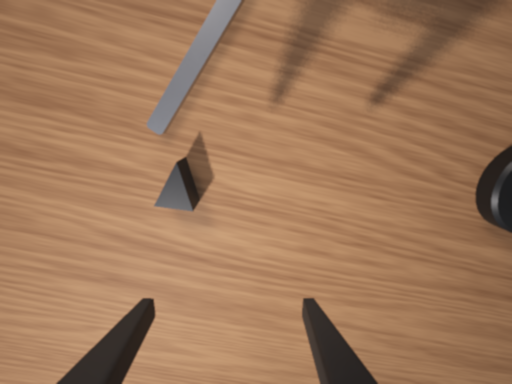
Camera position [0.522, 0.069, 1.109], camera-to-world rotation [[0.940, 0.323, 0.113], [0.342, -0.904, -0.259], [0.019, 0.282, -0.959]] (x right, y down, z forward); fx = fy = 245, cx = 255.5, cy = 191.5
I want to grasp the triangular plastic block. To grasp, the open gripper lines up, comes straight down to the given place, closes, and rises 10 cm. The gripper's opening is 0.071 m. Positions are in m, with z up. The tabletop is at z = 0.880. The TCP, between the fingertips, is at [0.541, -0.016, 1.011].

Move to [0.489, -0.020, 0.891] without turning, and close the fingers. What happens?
It's held firmly, and lifts cleanly.

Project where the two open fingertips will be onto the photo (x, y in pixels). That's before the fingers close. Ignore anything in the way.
[146, 201] and [223, 201]

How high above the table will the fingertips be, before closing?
0.011 m

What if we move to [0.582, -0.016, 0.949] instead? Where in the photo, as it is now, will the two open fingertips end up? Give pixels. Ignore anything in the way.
[240, 261] and [336, 261]

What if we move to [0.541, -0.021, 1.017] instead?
[147, 325] and [300, 325]
